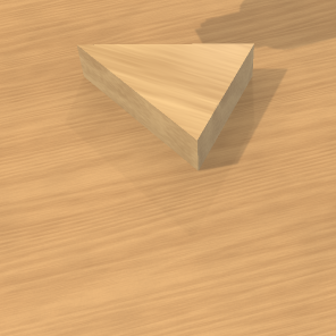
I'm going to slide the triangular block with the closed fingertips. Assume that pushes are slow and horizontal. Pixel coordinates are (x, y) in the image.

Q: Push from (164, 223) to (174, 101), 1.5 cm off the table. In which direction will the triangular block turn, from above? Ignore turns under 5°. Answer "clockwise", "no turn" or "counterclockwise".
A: counterclockwise
